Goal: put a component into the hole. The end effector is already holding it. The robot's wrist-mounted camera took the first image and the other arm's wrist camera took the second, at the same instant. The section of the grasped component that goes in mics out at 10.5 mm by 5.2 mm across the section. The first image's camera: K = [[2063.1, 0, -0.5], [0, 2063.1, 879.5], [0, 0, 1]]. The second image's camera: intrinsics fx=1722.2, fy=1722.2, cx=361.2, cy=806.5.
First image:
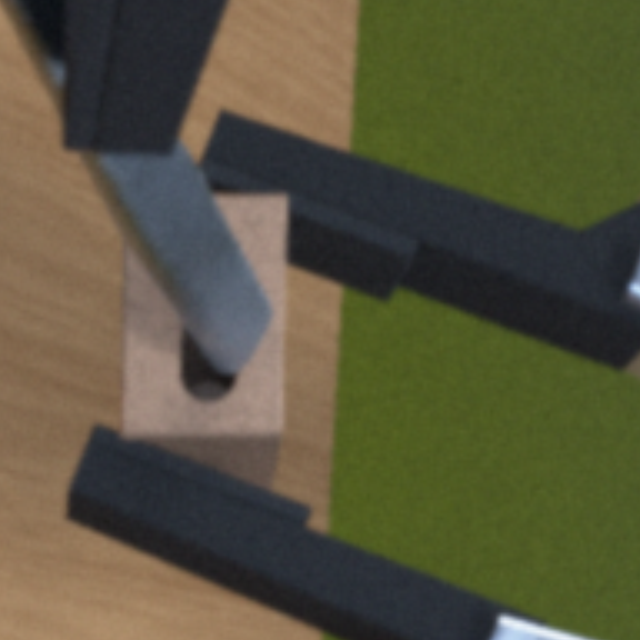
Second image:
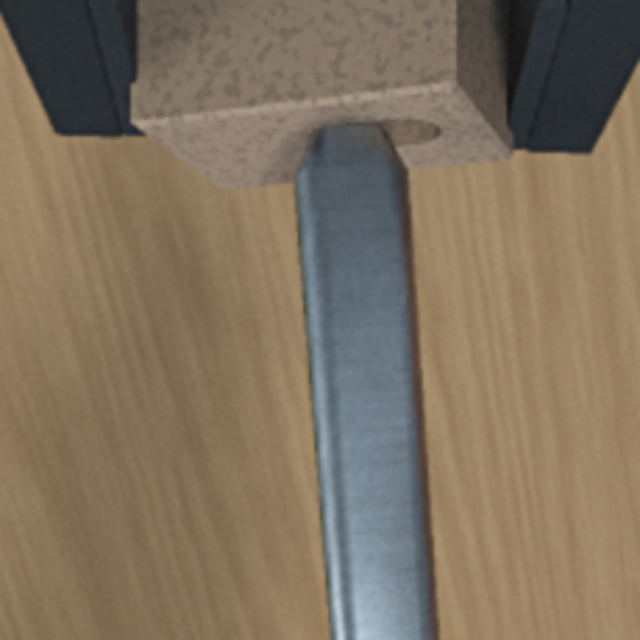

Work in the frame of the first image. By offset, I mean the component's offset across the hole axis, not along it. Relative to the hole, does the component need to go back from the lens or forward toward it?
Forward toward the lens, 1.3 mm.
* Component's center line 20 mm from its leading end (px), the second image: (364, 361)
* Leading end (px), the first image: (246, 342)
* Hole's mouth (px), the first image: (209, 352)
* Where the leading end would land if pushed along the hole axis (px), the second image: (347, 120)
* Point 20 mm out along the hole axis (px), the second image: (374, 359)

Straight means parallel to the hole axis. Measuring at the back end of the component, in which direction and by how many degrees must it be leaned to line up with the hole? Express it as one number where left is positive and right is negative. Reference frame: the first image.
-11°

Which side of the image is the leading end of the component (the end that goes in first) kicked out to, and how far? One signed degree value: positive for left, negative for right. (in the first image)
-11°
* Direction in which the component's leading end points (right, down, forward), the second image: [-0.08, -0.97, -0.23]
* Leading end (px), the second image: (347, 127)

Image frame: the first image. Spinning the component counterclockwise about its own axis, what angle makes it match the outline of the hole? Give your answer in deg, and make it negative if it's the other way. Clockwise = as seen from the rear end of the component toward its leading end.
+29

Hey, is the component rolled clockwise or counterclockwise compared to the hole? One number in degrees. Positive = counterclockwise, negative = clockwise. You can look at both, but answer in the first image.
-29

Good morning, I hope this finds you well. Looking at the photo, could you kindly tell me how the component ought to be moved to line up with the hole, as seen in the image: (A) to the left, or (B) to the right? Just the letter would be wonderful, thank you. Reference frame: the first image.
A
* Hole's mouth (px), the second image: (374, 135)
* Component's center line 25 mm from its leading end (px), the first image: (208, 280)
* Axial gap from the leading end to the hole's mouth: 0.6 mm

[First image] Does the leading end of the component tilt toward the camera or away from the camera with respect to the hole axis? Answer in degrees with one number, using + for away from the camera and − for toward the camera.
+1
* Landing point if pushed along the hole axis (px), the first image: (246, 344)
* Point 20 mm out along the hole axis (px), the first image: (211, 300)
